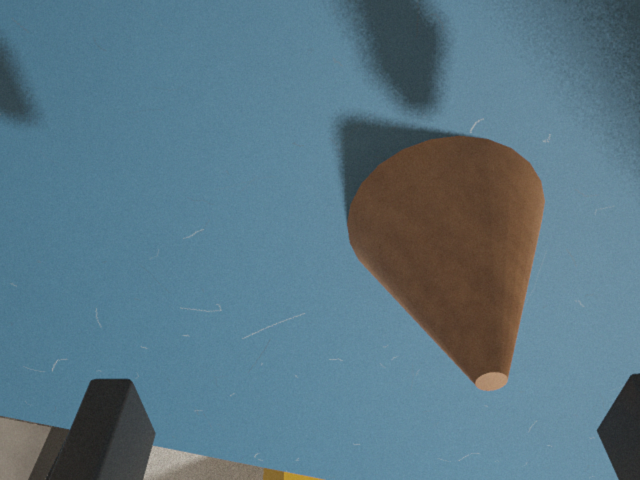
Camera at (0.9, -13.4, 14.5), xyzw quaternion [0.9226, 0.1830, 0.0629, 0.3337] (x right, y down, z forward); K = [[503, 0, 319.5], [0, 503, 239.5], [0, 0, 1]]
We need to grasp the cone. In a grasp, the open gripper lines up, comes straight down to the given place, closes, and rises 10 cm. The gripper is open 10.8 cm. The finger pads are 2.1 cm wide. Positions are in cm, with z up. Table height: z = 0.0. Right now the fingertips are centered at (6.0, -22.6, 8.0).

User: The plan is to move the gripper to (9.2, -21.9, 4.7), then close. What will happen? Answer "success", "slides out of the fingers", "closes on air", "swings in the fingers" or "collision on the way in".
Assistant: success
